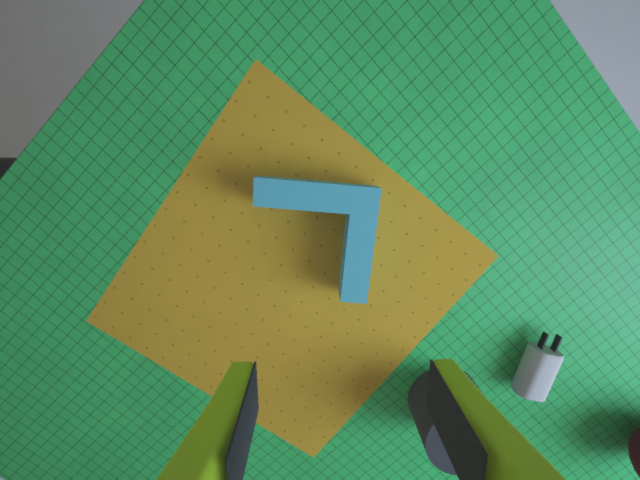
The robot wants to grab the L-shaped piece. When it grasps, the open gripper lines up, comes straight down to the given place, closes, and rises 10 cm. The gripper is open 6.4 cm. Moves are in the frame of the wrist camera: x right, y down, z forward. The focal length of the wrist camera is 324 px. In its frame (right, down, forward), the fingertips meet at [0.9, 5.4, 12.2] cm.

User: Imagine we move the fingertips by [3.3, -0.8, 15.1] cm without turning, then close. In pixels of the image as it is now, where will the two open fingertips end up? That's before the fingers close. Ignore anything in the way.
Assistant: [330, 295] and [406, 294]

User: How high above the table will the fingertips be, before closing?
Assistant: 1.4 cm

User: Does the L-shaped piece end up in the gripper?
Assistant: Yes.

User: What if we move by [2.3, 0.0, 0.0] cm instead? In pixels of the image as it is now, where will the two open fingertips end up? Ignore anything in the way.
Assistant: [318, 385] and [488, 383]

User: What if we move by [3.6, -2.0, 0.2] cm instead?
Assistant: [352, 330] and [518, 328]

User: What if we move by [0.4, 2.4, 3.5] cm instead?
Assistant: [279, 402] and [412, 401]
